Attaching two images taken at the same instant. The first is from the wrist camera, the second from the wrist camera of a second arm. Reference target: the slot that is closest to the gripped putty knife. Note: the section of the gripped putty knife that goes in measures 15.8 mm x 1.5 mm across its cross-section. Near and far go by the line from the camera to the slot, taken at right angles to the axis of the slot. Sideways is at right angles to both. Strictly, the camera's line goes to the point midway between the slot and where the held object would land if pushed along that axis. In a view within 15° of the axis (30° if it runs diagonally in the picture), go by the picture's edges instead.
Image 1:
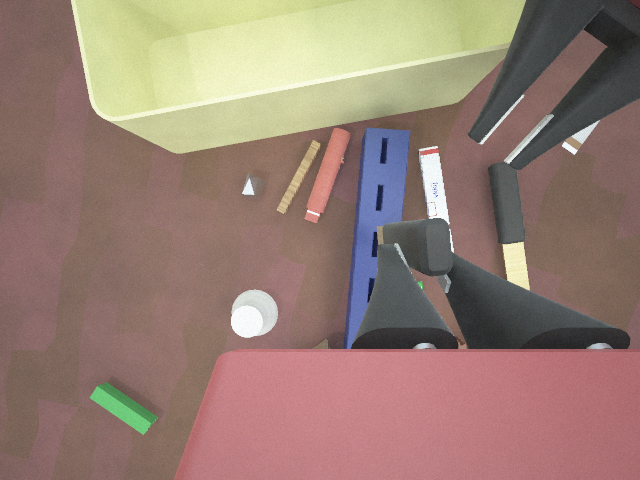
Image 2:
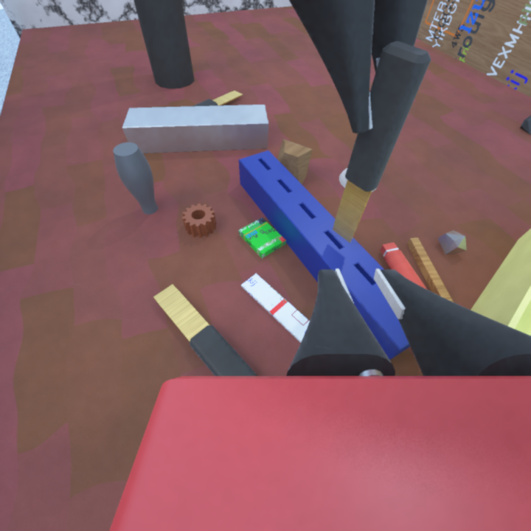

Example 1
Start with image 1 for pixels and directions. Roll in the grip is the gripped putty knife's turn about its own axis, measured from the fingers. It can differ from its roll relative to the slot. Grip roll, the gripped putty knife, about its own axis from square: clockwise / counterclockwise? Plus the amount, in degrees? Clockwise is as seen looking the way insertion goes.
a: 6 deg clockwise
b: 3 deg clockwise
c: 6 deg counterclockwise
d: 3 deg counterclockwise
c

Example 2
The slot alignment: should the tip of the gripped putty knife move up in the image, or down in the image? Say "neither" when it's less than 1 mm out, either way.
Down

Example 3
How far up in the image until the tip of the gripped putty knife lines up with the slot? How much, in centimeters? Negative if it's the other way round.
-0.5

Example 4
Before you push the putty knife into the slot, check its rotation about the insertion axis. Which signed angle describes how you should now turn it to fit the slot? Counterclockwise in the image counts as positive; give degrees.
-11°

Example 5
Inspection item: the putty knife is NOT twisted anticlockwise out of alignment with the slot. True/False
False

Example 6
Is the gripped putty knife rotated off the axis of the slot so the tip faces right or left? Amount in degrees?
0 deg

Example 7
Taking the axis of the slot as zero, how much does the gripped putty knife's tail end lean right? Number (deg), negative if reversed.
0
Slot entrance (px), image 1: (375, 244)
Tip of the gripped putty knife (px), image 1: (378, 237)
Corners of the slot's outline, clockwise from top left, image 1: (374, 231), (379, 232), (376, 257), (371, 256)
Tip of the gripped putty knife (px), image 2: (341, 235)
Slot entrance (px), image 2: (333, 239)
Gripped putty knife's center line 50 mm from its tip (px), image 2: (363, 174)
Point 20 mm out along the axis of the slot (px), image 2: (340, 219)
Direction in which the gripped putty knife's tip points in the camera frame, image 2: [-0.02, 0.58, 0.81]
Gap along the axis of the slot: 0.9 cm
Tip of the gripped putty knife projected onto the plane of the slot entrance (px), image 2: (338, 244)
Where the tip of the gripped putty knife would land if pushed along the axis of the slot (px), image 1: (376, 237)

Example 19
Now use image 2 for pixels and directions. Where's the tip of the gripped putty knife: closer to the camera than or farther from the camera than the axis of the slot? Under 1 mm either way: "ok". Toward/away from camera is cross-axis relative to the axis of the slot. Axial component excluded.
Closer
